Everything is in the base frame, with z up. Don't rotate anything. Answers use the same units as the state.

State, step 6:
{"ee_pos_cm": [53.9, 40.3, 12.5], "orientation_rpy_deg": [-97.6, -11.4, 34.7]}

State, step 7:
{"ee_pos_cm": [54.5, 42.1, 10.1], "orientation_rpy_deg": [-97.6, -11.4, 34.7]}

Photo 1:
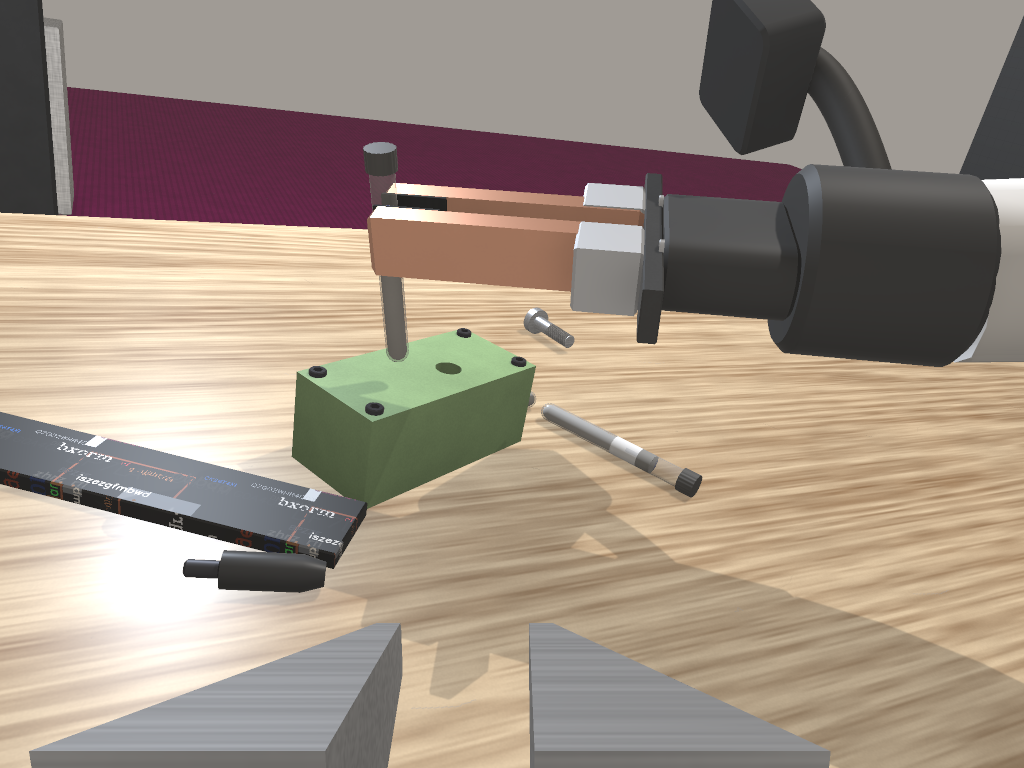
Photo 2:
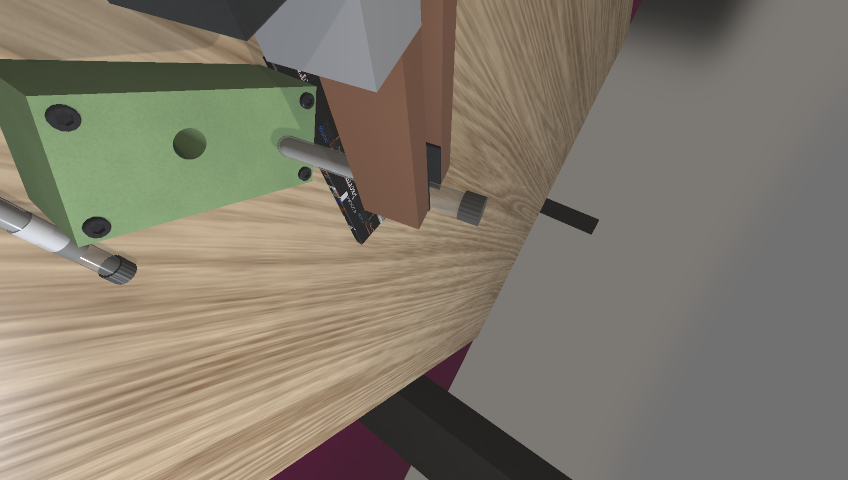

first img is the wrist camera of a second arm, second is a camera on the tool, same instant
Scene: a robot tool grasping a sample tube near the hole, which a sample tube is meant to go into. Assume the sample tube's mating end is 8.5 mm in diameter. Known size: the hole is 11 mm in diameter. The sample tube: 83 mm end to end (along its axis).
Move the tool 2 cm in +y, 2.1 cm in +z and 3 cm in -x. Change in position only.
[-3.0, 2.0, 2.1]

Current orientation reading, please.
[-97.6, -11.4, 34.7]

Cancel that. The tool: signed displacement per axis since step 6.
[0.6, 1.8, -2.4]
